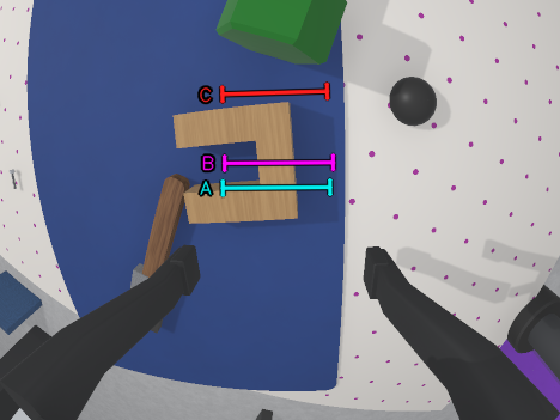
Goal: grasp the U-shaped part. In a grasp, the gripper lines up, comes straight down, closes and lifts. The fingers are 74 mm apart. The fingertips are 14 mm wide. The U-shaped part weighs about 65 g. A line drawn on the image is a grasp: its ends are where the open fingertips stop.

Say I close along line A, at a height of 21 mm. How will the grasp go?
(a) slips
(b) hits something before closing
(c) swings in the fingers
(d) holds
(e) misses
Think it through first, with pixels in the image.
Open fingertips: (222, 188) and (330, 187)
Way in: a finger hits the U-shaped part at (221, 200).
Answer: b
